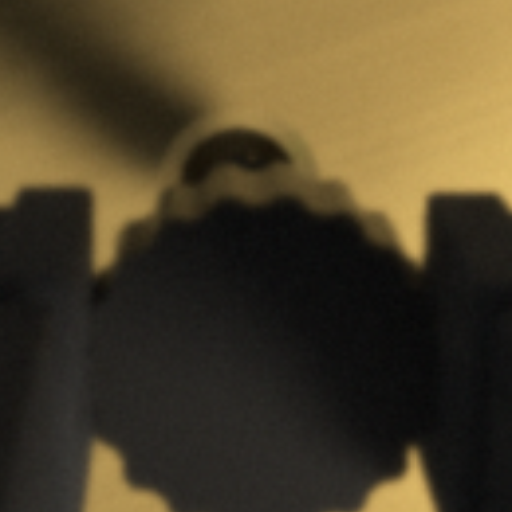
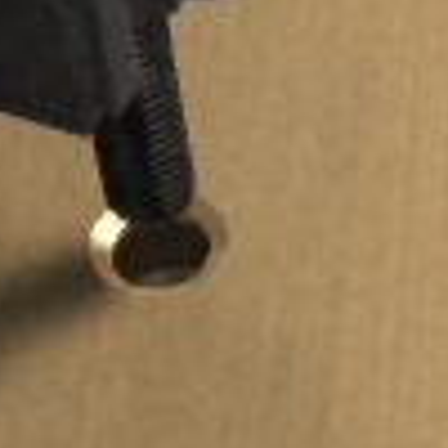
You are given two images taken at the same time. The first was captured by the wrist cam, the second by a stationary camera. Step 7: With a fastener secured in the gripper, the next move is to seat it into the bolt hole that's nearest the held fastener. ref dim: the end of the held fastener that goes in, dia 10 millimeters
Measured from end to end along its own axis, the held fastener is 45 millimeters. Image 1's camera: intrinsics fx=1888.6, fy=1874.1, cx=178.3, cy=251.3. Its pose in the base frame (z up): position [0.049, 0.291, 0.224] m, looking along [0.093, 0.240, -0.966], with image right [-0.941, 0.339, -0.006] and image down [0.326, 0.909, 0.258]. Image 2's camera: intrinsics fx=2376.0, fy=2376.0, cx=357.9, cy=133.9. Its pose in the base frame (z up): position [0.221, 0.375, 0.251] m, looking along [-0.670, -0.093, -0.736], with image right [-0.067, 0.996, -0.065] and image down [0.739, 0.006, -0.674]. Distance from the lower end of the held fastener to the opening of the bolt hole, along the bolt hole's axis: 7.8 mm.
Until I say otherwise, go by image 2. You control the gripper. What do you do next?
It's lined up and straight, so slide it straight in.
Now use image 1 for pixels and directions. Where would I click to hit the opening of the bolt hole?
(238,188)
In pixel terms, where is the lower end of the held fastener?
(245,208)
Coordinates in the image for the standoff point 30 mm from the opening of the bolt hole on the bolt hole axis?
(248,276)
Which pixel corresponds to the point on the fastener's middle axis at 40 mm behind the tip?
(260,346)
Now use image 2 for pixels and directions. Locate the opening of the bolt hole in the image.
(158,242)
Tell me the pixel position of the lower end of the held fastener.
(151,193)
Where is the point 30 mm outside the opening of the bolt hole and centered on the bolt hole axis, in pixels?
(120,49)
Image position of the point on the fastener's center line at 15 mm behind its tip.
(132,96)
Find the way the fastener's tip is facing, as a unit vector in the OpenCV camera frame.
[0.07, 0.67, 0.74]
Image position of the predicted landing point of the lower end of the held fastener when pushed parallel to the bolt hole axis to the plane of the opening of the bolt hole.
(160,239)
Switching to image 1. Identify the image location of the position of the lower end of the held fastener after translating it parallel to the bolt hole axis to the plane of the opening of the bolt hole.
(242,188)
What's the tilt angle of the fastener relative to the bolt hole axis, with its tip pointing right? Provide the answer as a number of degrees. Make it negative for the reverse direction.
0
